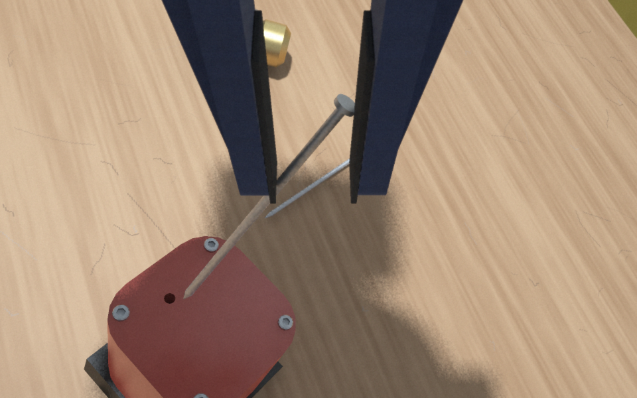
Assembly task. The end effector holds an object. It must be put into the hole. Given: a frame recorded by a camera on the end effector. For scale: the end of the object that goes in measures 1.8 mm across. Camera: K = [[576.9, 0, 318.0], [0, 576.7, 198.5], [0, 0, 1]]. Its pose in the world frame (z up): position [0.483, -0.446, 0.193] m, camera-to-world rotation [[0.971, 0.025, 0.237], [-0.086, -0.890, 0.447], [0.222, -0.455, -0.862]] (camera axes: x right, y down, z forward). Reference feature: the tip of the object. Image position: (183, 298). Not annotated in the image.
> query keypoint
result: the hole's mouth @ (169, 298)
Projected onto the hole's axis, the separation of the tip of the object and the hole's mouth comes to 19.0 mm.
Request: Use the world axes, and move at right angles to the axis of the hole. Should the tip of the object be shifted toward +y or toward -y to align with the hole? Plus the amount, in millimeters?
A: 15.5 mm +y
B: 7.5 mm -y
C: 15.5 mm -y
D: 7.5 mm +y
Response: D
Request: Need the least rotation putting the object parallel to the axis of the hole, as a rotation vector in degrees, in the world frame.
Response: [10, -19, 0]
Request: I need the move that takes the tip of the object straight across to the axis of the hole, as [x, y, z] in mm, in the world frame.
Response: [-1.8, 7.5, -0.4]
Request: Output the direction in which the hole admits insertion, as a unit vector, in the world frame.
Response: [-0.08, -0.07, -0.99]
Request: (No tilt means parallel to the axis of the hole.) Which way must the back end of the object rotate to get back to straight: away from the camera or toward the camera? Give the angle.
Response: Toward the camera, 14°
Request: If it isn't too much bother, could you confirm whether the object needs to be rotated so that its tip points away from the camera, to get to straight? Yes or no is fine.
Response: Yes
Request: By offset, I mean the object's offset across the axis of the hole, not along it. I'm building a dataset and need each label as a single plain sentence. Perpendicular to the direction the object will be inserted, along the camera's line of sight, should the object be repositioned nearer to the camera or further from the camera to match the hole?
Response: It should be repositioned further from the camera.
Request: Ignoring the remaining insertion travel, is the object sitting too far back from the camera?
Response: No.
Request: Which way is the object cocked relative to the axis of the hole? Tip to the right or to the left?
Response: Left
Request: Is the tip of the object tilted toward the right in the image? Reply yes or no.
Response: no
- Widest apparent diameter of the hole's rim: 11 px
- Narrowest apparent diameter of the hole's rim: 10 px
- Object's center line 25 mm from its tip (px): (236, 235)
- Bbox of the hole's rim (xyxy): [164, 293, 175, 303]
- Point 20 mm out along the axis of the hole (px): (176, 265)
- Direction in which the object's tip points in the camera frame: [-0.55, 0.60, 0.58]
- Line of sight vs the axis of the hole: 22 deg
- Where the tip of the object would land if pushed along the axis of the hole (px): (176, 326)
